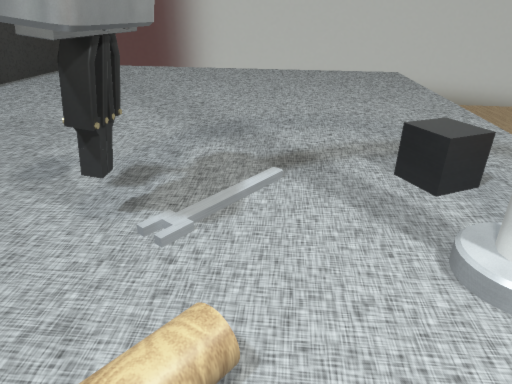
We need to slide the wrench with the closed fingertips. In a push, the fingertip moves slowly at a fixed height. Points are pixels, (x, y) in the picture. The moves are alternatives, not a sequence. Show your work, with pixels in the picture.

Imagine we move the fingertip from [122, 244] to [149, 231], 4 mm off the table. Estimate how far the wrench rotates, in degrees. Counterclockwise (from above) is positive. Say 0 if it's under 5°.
Center of mass: [219, 201]
Looking along the push, its line passes 4 mm left of the center of mass.
That leaves almost no lever to turn it.
Answer: 0

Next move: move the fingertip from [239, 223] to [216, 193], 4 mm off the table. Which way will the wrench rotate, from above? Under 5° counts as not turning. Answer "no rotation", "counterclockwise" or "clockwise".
Center of mass: [219, 201]
Looking along the push, its line passes 3 mm right of the center of mass.
That leaves almost no lever to turn it.
Answer: no rotation

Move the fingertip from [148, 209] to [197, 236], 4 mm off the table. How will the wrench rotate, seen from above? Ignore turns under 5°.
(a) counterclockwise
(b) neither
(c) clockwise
Center of mass: [219, 201]
Looking along the push, its line passes 54 mm right of the center of mass.
Pushing on the right turns it counterclockwise.
Answer: a
